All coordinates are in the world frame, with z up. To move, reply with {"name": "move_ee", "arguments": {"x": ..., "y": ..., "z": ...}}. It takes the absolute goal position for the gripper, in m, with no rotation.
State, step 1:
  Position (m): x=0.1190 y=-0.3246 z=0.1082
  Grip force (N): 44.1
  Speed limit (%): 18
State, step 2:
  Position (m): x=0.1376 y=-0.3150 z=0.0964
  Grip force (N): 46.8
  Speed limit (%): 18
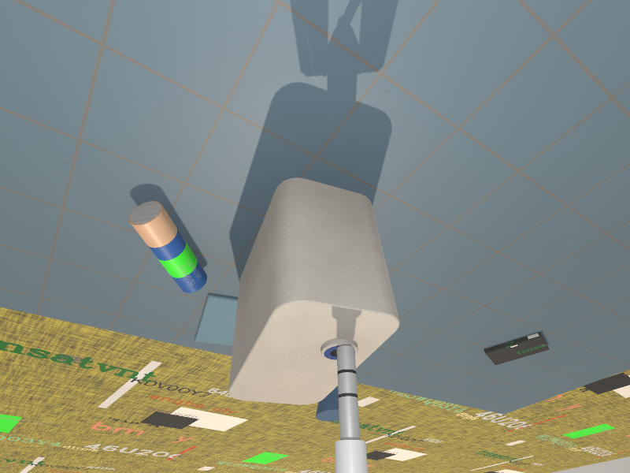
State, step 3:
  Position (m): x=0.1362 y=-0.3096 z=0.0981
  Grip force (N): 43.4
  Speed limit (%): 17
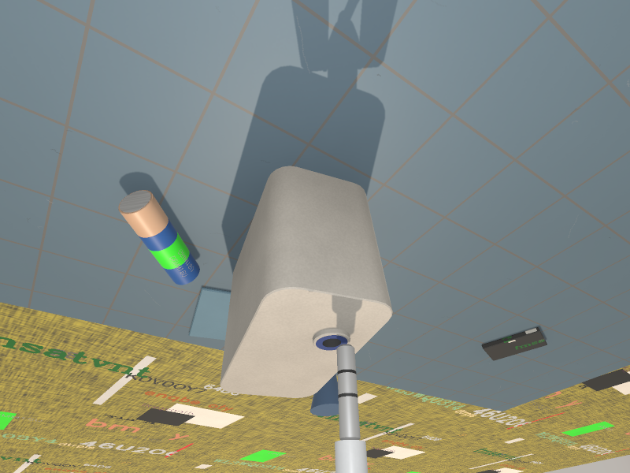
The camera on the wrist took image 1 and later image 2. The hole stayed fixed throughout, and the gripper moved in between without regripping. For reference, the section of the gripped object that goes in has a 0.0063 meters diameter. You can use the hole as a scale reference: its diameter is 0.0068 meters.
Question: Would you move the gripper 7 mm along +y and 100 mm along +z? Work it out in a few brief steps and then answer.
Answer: Now at x=0.1362 y=-0.3096 z=0.0981
Move by x=0.0000 y=0.0070 z=0.1000
x: 0.1362 + 0.0000 = 0.1362
y: -0.3096 + 0.0070 = -0.3026
z: 0.0981 + 0.1000 = 0.1981
Final answer: {"name": "move_ee", "arguments": {"x": 0.1362, "y": -0.3026, "z": 0.1981}}

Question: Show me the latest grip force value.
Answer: 43.4 N

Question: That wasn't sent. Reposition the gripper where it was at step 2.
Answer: {"name": "move_ee", "arguments": {"x": 0.1376, "y": -0.3150, "z": 0.0964}}
